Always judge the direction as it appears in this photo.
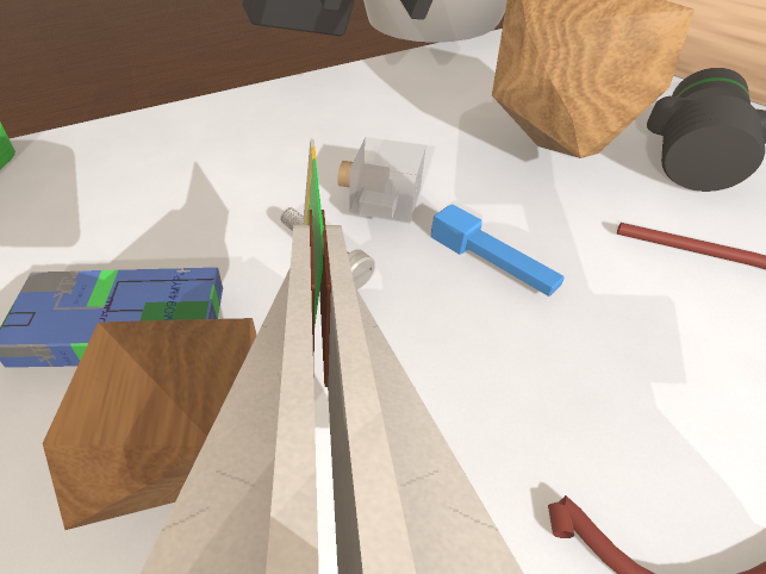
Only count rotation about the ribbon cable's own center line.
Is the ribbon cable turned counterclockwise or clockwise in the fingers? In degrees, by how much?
clockwise, 4 deg
